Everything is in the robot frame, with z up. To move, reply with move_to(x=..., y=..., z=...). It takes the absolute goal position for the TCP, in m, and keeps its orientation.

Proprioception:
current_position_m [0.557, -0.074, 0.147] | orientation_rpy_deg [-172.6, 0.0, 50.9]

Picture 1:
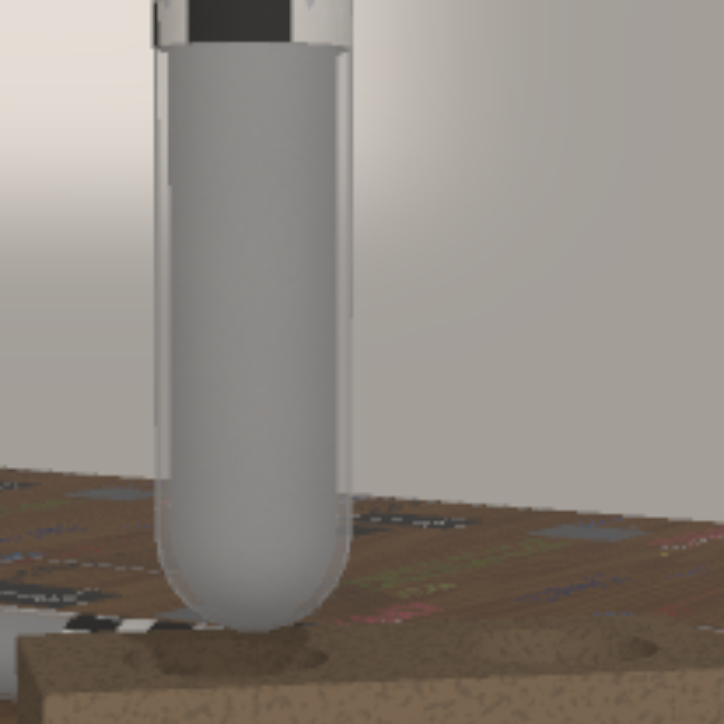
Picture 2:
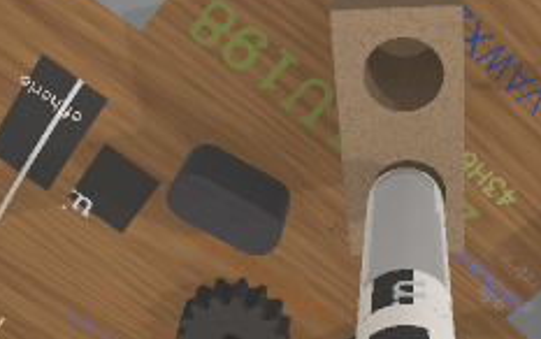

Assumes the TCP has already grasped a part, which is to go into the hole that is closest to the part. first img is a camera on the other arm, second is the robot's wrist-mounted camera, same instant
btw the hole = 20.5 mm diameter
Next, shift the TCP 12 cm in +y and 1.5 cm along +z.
move_to(x=0.557, y=0.046, z=0.162)

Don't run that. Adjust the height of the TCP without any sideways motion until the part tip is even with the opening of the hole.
move_to(x=0.557, y=-0.074, z=0.144)
